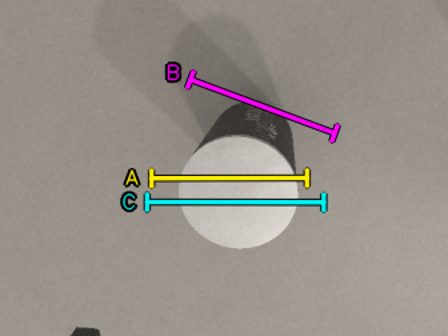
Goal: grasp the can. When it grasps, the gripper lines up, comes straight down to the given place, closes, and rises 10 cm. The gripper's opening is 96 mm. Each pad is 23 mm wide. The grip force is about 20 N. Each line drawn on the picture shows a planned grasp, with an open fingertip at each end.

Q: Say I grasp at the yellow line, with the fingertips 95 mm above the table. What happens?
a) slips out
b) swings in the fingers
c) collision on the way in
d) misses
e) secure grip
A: e
